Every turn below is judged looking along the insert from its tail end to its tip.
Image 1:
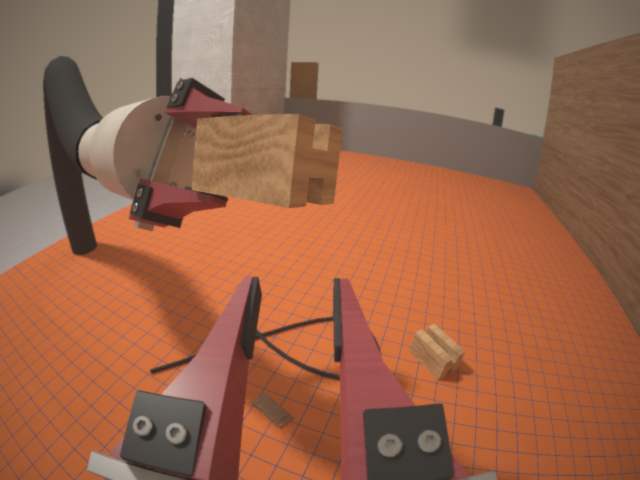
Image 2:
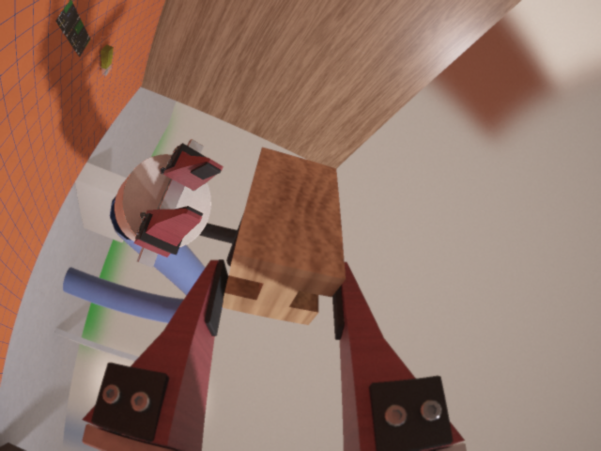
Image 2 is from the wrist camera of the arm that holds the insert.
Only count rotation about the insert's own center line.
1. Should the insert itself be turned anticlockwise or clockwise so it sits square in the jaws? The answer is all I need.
anticlockwise

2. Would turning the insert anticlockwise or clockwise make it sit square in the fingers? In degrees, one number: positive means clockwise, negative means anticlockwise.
-18
